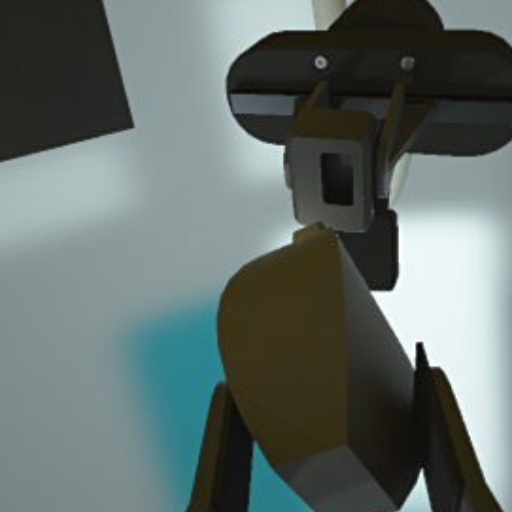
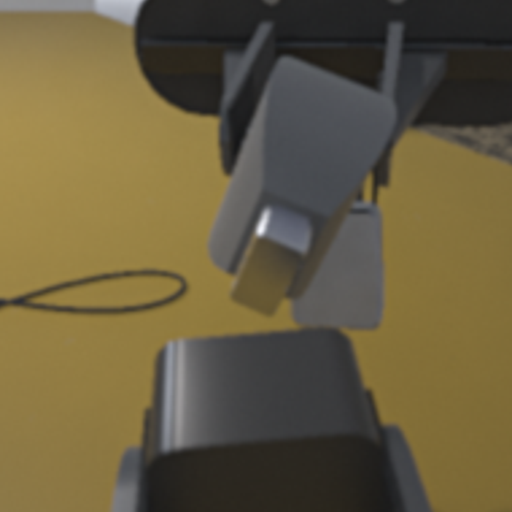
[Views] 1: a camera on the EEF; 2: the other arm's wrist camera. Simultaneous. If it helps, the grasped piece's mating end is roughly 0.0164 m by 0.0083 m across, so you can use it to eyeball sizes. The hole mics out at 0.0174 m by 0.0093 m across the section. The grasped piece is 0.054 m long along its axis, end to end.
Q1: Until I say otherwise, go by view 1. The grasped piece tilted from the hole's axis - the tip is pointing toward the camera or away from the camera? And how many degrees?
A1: 6° away

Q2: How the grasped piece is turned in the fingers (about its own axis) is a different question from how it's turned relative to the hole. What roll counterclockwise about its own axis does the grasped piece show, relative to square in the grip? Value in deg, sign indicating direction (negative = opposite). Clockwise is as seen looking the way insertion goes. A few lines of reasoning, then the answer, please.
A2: Across its tip, its midline runs from [306, 254] to [334, 242]
Square in the fingers, that would run from [304, 249] to [336, 247]
So it's rolled about 23° counterclockwise
Answer: 23

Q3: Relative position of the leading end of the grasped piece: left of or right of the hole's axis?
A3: right

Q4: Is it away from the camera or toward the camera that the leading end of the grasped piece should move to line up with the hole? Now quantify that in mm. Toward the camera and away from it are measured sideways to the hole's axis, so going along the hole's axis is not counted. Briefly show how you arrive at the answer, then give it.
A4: View 1: tip at [320, 248], hole at [337, 180]
View 2: tip at [265, 277], hole at [280, 426]
Let g be the gap along the axis, d the offset away from view 1's camera, and s the offset to the right in view 1
s ≈ 2.4 mm
In view 1 it looks 17.4 mm out along the axis: 0.56 g + 0.83 d - 0.01 s = 17.4
In view 2 it looks 21.6 mm out along the axis: 0.8 g + 0.57 d + 0.18 s = 21.6
Solving: g = 22.2 mm, d = 6.0 mm
Answer: 6.0 mm toward

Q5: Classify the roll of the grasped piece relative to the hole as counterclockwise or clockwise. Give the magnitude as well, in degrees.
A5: 23° counterclockwise

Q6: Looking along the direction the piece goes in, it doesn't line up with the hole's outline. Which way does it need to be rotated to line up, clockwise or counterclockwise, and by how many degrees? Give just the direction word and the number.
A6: clockwise 23

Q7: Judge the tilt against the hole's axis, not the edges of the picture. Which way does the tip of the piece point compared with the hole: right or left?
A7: Left

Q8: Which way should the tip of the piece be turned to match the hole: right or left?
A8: Right

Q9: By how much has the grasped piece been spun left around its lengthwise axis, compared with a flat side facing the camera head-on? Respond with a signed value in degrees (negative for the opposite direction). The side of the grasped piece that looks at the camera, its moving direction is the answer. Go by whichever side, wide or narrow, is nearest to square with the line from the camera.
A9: 23
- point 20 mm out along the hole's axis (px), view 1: [320, 222]
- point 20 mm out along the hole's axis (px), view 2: [267, 317]
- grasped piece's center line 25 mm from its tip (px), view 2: [291, 191]
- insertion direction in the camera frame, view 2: [0.03, 0.48, -0.88]
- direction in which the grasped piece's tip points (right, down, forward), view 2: [-0.26, 0.48, -0.84]
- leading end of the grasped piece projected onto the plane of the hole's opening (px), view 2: [280, 393]
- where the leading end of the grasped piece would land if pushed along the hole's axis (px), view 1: [338, 199]

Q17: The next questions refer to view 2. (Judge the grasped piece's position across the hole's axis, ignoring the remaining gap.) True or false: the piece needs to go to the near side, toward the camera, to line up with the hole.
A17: False

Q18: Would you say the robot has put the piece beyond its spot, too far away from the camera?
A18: No
